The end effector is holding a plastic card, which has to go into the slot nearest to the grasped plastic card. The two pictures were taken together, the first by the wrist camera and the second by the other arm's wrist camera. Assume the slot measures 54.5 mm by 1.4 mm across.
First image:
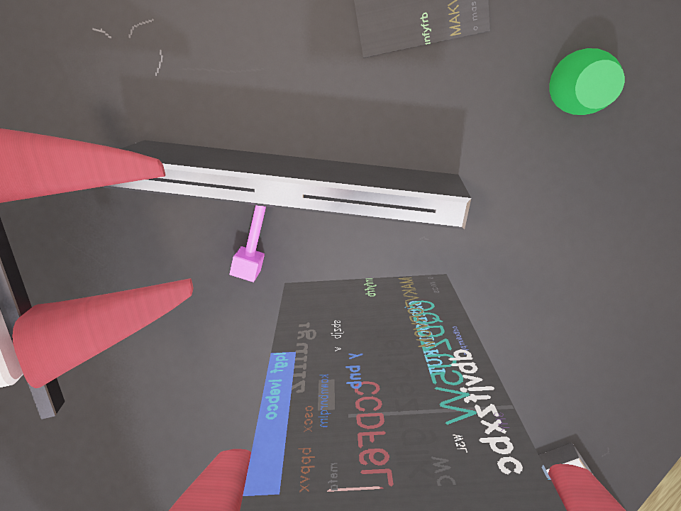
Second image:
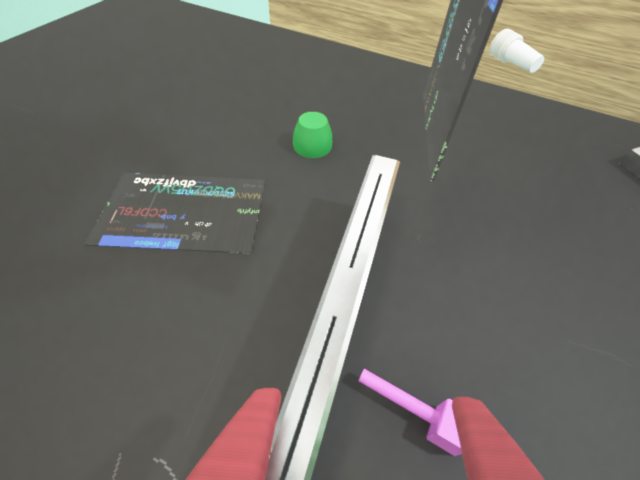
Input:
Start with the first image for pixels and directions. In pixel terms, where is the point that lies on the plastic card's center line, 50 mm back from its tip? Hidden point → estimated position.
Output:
[380, 379]

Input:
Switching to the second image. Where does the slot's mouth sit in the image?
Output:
[367, 215]

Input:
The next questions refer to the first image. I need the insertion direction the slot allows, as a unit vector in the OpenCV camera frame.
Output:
[0.10, -0.41, 0.91]

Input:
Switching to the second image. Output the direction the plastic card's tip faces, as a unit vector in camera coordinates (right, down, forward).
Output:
[-0.08, 0.69, 0.72]

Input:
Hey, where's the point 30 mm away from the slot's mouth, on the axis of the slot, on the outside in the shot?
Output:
[380, 158]

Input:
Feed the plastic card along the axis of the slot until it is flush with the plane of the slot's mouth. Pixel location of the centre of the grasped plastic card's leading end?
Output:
[398, 218]

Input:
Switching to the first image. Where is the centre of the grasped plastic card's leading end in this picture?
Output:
[365, 279]

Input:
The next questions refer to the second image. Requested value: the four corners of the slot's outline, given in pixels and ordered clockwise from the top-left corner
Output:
[379, 174], [382, 174], [353, 265], [349, 264]

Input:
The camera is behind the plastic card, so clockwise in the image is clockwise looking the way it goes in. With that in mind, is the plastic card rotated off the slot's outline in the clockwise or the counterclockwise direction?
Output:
It's rotated off in the counterclockwise direction.

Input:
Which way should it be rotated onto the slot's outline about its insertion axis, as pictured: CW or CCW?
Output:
CW

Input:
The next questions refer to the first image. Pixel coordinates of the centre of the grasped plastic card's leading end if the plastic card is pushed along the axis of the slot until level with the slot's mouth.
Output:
[371, 232]

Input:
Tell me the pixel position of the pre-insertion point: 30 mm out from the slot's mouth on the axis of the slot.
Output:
[364, 230]

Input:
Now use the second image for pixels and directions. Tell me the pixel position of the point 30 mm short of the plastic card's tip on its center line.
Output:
[462, 23]

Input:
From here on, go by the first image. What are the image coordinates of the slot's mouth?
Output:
[368, 203]

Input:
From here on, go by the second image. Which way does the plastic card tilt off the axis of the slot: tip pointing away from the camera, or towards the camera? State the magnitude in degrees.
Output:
Towards, 7°

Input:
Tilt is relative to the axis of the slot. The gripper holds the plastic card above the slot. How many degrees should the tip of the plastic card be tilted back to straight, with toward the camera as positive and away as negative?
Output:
-7°

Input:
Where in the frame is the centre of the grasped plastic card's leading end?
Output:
[427, 131]

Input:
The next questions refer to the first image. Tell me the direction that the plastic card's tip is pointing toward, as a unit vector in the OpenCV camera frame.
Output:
[-0.02, -0.42, 0.91]

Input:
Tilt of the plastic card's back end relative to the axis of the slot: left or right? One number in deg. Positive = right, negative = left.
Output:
7

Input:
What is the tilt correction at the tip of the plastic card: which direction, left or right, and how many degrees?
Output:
Right, 7°
